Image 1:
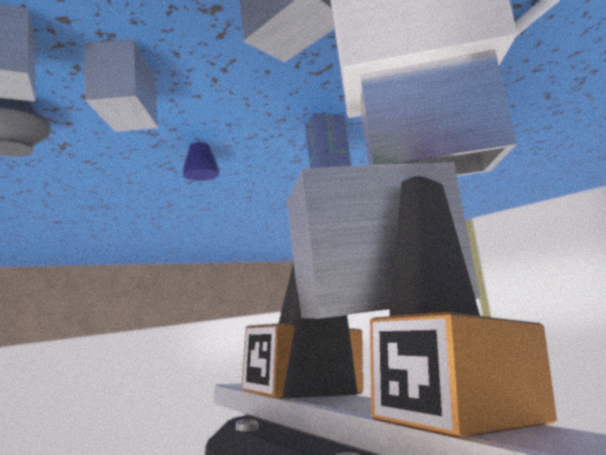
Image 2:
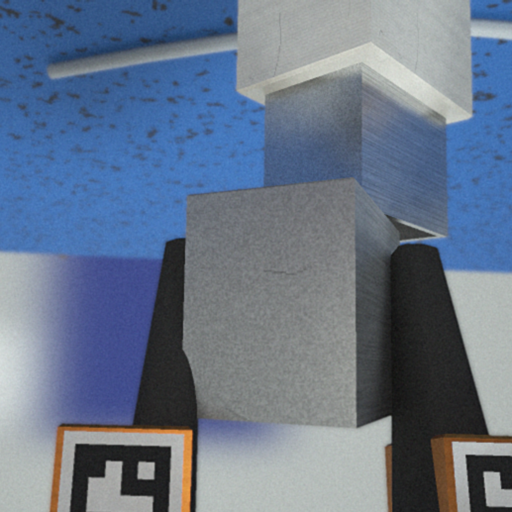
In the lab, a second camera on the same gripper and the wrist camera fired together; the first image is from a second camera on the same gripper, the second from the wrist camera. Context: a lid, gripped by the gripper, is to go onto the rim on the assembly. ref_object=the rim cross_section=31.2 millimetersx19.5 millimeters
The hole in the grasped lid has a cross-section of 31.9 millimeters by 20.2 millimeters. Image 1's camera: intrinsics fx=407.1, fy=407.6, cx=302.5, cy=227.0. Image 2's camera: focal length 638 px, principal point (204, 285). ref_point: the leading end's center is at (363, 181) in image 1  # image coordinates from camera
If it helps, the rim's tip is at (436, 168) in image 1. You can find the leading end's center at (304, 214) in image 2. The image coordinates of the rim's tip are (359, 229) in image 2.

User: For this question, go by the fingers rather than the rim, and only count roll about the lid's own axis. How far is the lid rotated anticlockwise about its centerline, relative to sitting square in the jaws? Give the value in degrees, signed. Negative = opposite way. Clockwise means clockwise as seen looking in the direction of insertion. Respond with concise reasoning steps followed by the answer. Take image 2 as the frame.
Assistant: Across its leading end, its midline runs from (235, 220) to (380, 208)
Square in the fingers, that would run from (229, 212) to (379, 215)
So it's rolled about 25° anticlockwise
So: 25
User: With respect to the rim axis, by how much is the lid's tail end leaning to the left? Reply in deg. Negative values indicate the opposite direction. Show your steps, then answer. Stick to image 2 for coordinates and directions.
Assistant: Leading end at (304, 214)
30 mm back along its center line: (303, 403)
If it were straight, that would be at (302, 403)
The difference has a component of 1.0 px to the right
At about 6.52 px/mm, that's 1.0 / 6.52 = 0.2 mm
Its tail end leans asin(0.2 / 30) = 0° that way
So: 0
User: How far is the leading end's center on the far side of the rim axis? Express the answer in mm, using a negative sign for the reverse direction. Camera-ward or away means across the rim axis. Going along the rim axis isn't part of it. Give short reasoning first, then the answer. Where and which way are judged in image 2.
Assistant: Image 2: leading end at (304, 214), rim at (359, 229)
Image 1: leading end at (363, 181), rim at (436, 168)
Let g be the gap along the axis, d the offset away from image 2's camera, and s the offset to the right in image 2
s ≈ -9.1 mm
In image 2 it looks -2.7 mm out along the axis: 0.98 g + 0.2 d + 0.01 s = -2.7
In image 1 it looks -17.5 mm across the axis (right is positive): 0.71 d + 0.71 s = -17.5
Solving: g = 0.5 mm, d = -15.5 mm
So: -15.5
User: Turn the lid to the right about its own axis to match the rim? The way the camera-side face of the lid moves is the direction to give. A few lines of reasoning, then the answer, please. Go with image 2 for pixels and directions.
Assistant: Across its leading end, its midline runs from (235, 220) to (380, 208)
Matched to the rim, that would run from (247, 224) to (371, 202)
So it's rolled about 18° to the right
So: No
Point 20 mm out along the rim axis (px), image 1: (451, 248)
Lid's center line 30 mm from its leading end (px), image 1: (381, 302)
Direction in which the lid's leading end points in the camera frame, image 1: [-0.11, -0.97, 0.19]
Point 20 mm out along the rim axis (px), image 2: (359, 340)
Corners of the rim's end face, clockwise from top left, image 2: (262, 222), (362, 205), (448, 237), (356, 247)
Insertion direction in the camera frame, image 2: [0.03, -0.99, 0.11]
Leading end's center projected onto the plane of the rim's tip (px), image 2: (304, 211)
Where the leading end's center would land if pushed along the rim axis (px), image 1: (363, 179)
